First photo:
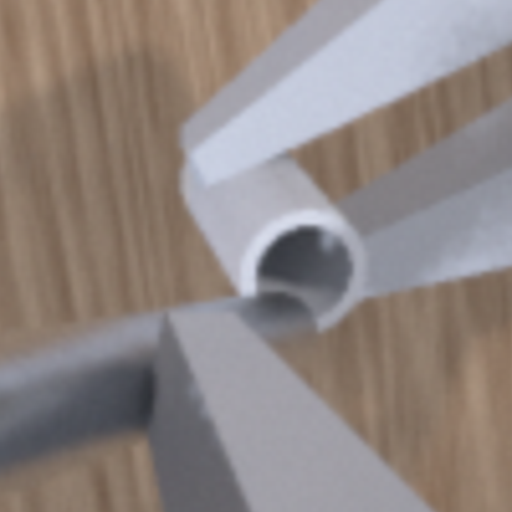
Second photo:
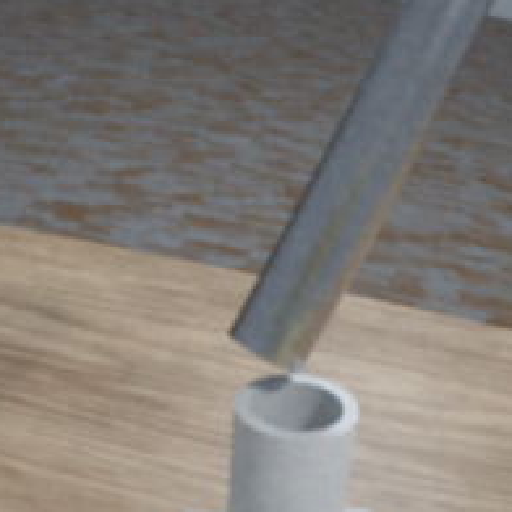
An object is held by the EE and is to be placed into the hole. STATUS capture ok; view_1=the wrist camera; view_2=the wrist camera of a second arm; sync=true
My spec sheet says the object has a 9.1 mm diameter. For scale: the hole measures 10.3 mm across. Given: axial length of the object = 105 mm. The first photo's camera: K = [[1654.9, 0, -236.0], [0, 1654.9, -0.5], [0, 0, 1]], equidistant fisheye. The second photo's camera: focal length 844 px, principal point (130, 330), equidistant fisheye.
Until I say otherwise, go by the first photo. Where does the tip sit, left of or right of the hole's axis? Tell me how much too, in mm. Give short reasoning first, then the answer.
Tip at (274, 336), hole at (303, 273)
Gap along the axis ≈ 3.2 mm
Pushed straight in, it lands at (267, 324)
Its miss has a component of 31.9 px left
Scale that way ≈ 9.51 px/mm
Offset = 31.9 / 9.51 = 3.4 mm
Final answer: 3.4 mm left

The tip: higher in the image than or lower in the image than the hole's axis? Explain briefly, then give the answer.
Tip at (274, 336), hole at (303, 273)
Gap along the axis ≈ 3.2 mm
Pushed straight in, it lands at (267, 324)
Its miss has a component of 50.6 px down in the image
Scale that way ≈ 9.34 px/mm
Offset = 50.6 / 9.34 = 5.4 mm
Final answer: Lower

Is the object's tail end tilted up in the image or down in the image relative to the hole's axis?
Up
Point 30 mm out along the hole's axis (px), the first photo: (389, 394)
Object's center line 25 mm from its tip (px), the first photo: (215, 354)
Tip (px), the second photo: (263, 353)
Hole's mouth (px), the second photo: (296, 405)
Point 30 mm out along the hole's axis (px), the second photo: (319, 122)
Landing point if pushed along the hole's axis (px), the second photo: (261, 379)
